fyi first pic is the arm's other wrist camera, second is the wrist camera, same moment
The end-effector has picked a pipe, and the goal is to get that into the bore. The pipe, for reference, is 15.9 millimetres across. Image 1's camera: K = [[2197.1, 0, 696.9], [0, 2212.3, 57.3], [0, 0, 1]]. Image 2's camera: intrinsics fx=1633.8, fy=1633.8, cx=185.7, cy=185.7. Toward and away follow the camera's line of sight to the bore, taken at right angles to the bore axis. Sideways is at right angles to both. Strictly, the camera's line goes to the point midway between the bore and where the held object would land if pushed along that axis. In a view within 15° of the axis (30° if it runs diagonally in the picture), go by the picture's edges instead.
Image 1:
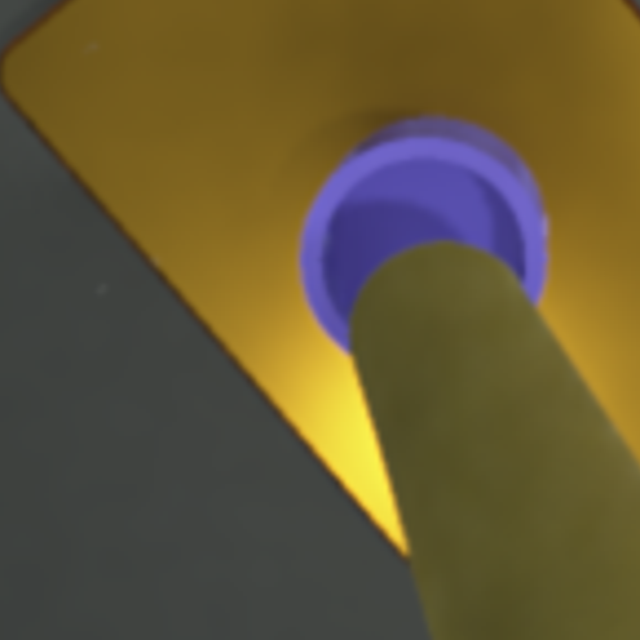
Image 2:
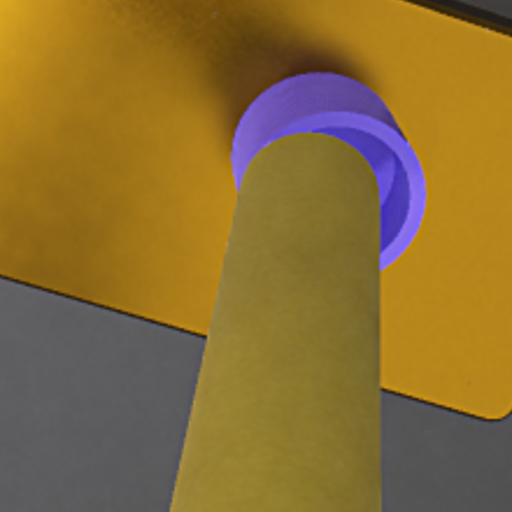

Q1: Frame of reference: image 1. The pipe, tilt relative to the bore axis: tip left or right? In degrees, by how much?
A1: Left, 9°
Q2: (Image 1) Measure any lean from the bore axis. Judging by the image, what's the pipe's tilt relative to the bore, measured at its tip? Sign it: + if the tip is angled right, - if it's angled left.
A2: -9°
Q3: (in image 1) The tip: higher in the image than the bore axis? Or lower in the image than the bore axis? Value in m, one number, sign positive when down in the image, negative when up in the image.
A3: 0.005
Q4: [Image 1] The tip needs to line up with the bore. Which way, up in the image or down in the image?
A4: Up
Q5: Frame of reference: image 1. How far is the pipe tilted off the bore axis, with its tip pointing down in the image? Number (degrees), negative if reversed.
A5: -3
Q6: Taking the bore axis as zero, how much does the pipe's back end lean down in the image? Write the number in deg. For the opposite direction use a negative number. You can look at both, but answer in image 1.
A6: 3
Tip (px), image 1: (441, 332)
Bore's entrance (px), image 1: (423, 259)
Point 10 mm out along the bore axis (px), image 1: (418, 279)
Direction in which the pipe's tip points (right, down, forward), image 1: [-0.23, -0.13, 0.97]
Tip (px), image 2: (309, 198)
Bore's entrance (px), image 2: (334, 199)
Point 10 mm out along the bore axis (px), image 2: (346, 229)
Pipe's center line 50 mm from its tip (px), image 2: (286, 416)
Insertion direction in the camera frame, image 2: [-0.05, -0.33, 0.94]
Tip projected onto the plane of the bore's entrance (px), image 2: (300, 174)
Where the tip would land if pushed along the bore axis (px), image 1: (444, 313)
